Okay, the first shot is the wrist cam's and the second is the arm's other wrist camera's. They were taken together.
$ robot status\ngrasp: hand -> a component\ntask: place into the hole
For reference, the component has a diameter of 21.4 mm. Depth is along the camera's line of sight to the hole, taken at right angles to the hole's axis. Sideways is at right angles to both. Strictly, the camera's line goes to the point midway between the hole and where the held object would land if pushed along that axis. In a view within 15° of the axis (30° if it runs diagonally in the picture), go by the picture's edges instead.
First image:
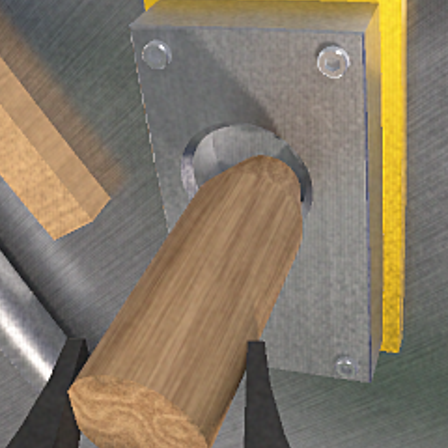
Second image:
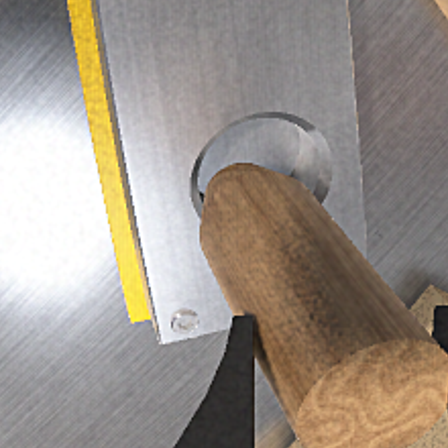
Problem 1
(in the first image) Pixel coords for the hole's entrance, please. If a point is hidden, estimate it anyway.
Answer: x=245, y=183
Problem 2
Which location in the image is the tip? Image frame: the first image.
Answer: x=267, y=184
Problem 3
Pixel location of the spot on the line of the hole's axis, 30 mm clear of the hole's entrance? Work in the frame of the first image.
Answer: x=189, y=278
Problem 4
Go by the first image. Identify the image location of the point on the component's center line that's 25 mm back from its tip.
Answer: x=223, y=264
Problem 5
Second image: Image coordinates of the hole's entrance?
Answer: x=263, y=179
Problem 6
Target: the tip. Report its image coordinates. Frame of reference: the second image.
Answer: x=239, y=194
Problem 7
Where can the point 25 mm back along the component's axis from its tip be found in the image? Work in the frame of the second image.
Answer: x=282, y=263
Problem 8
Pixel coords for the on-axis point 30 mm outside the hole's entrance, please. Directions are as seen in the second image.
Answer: x=320, y=260
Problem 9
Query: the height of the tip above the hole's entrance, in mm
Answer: 1
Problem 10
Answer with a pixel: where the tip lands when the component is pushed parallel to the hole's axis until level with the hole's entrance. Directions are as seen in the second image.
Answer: x=237, y=191
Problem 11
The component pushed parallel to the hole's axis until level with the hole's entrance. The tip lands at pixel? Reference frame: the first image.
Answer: x=269, y=180
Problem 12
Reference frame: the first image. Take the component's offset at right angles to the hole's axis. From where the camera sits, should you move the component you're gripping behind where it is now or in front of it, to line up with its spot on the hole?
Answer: Behind
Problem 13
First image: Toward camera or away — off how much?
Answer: 4 mm toward the camera.
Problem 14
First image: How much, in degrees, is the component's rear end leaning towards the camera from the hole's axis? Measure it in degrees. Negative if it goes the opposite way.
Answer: 0
